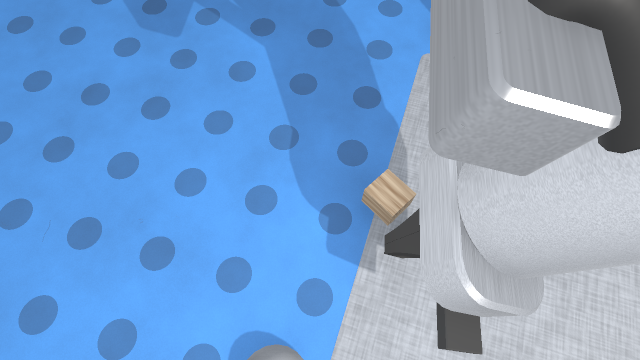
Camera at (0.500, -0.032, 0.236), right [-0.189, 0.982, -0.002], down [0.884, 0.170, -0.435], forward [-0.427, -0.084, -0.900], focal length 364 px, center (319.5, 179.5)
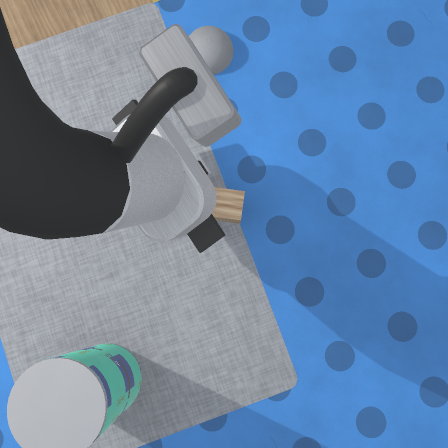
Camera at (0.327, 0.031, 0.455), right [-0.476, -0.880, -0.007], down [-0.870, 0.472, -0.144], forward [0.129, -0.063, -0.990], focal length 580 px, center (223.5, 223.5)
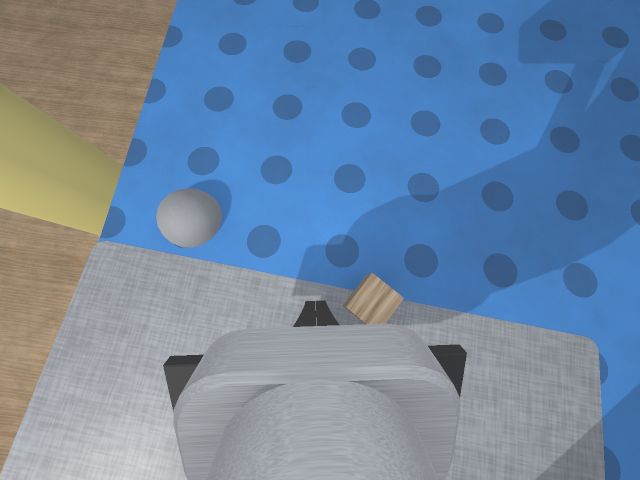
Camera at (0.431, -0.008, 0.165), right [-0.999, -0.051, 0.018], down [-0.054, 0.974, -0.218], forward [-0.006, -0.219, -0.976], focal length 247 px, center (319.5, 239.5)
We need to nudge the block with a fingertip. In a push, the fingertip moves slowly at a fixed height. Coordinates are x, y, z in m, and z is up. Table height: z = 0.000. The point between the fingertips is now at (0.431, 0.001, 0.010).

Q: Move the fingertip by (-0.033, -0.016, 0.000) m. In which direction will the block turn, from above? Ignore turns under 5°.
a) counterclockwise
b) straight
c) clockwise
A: c
